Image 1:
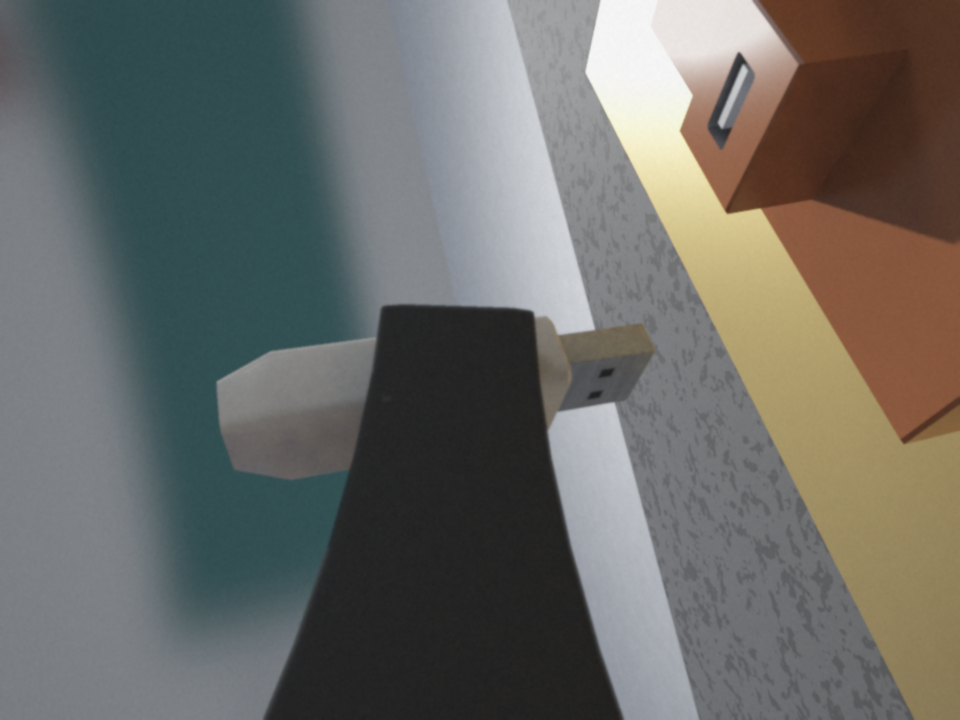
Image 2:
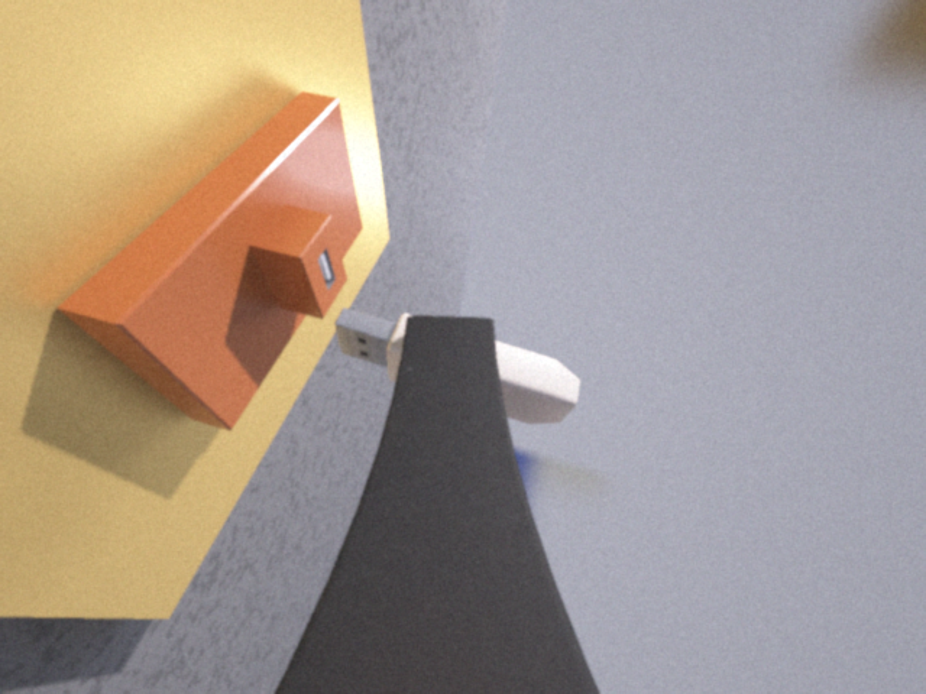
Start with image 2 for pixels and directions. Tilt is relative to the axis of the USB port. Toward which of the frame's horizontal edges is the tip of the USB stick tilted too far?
Toward the top edge
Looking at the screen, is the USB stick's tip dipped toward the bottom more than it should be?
No
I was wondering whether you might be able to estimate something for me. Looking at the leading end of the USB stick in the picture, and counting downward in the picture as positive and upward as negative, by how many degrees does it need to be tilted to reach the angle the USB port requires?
+3°
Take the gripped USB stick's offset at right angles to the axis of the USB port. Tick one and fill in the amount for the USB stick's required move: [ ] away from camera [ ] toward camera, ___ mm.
Away from camera, 28.8 mm
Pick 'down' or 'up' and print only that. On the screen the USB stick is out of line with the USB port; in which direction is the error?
down
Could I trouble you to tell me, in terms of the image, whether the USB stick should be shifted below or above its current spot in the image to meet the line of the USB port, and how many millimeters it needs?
Above, 13.8 mm
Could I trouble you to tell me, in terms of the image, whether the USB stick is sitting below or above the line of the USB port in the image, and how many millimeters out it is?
Below, 13.8 mm
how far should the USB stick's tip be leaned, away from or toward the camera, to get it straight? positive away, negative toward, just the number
+4°
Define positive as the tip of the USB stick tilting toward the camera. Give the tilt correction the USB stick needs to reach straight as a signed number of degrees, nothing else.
-4
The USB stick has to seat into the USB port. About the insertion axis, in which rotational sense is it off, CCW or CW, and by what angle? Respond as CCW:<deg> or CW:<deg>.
CCW:2
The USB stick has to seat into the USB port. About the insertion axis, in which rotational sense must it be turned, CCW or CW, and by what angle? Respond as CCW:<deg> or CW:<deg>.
CW:2
